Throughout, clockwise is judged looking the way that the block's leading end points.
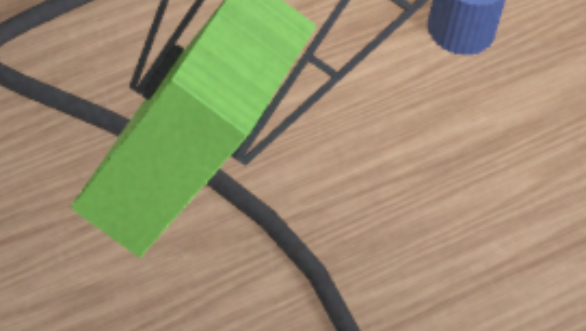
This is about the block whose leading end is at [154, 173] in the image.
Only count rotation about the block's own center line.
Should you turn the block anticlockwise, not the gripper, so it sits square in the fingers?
no

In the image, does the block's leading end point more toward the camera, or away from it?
toward

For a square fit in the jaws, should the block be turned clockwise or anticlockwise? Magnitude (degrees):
3.4 degrees clockwise
